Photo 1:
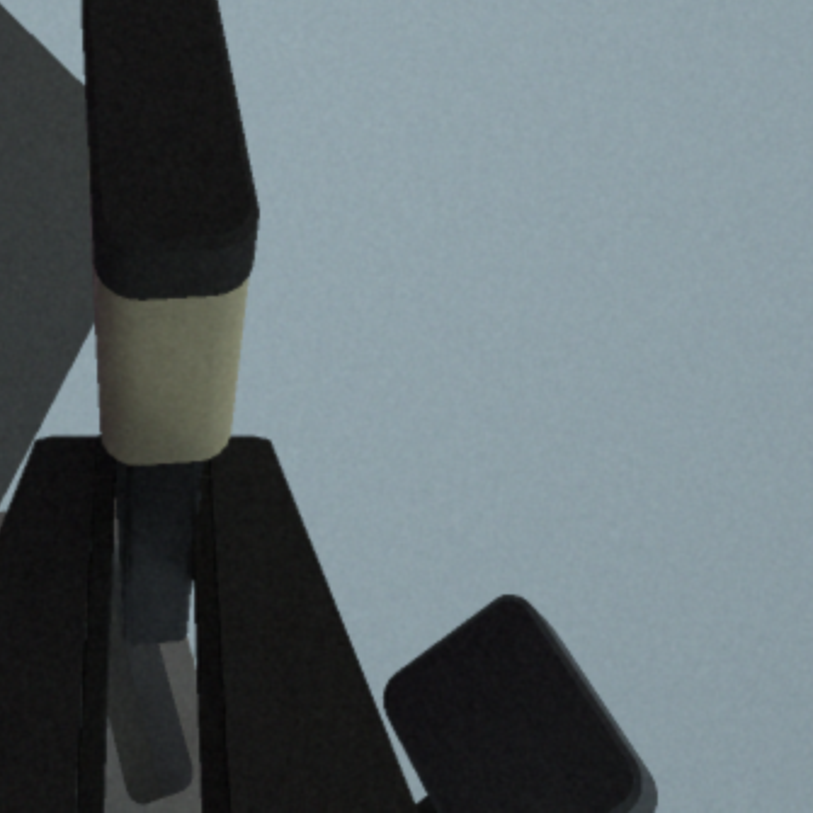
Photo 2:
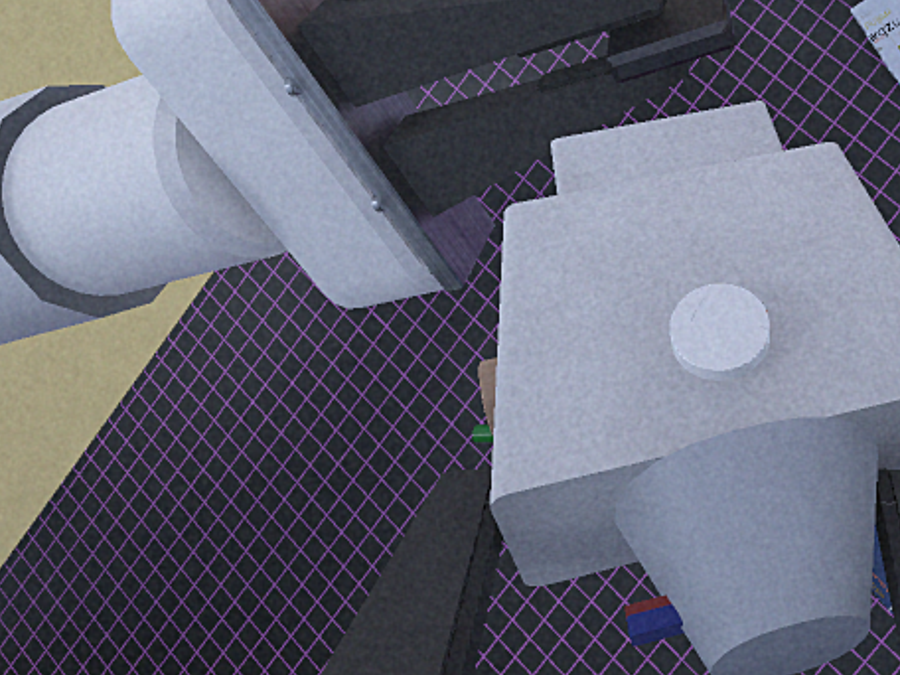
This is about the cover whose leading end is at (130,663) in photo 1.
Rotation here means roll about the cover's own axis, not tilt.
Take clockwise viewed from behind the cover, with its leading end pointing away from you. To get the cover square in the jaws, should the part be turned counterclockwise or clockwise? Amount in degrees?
Clockwise, 3°

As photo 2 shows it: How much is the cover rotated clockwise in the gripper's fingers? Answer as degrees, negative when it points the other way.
-3

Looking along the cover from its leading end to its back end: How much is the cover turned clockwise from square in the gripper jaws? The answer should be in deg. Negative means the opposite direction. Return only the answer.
3

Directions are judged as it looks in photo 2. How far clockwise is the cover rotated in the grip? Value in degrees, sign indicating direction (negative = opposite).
-3
